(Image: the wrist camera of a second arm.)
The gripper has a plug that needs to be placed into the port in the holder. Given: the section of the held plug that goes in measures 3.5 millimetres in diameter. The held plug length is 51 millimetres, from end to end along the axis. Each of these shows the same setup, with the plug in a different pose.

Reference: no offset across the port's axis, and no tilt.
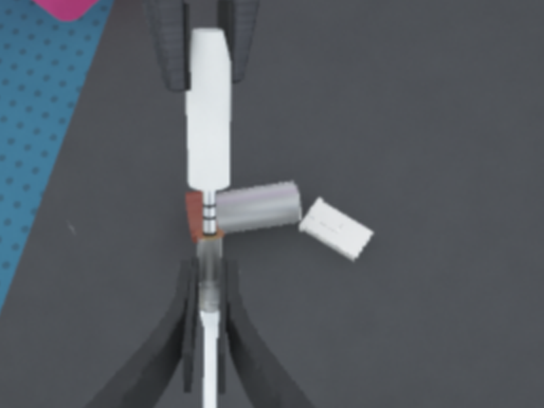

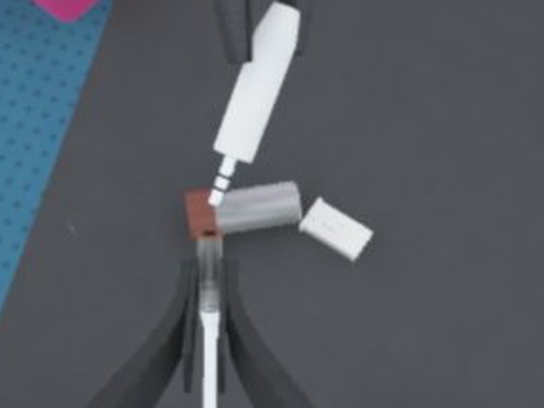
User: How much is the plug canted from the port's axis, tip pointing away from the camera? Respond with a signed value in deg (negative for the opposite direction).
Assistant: -12
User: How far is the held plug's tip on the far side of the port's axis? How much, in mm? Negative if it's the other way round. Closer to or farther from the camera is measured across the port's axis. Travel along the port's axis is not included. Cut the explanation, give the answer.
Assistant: 0
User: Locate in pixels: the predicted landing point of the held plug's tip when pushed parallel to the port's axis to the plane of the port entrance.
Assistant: (214, 233)

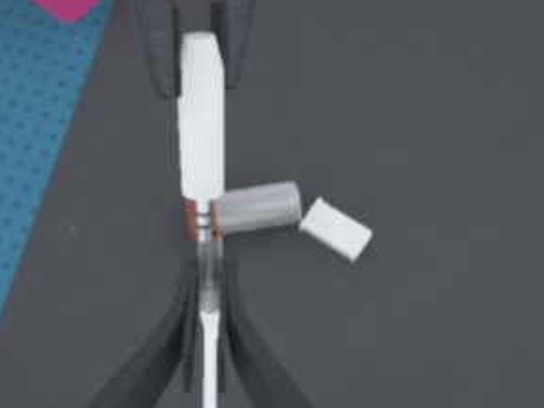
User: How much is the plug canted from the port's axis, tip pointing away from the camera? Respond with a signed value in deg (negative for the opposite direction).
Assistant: +2
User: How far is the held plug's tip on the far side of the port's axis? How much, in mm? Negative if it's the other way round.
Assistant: -5
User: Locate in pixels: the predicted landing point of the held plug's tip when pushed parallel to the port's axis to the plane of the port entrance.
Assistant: (204, 241)

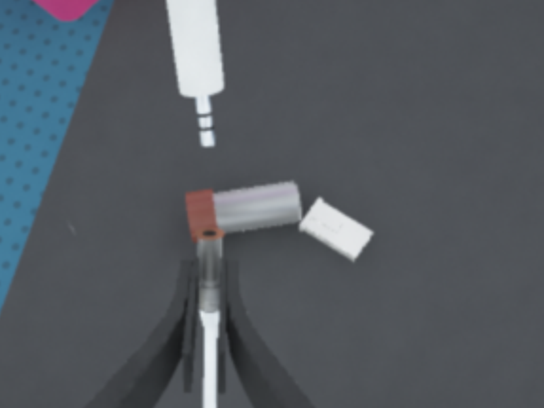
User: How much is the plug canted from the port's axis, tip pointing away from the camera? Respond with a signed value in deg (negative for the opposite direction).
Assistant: +4
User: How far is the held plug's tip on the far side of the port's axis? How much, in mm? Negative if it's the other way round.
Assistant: 0
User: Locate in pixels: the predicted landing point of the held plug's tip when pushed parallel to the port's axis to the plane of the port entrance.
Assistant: (209, 233)

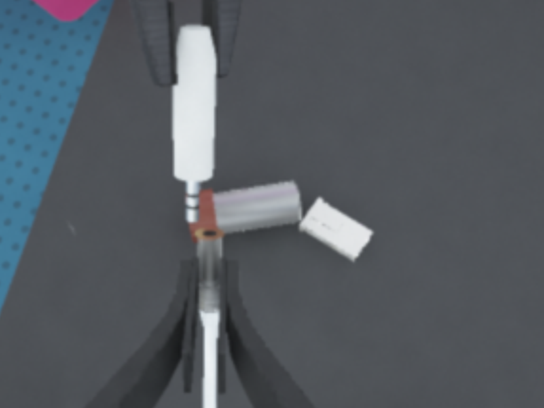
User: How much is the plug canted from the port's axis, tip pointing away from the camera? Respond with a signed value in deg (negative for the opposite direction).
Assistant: +1
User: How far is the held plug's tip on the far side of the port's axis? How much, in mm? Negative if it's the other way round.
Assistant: +8
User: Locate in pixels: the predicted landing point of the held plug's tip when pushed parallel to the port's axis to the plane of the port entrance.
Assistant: (192, 221)
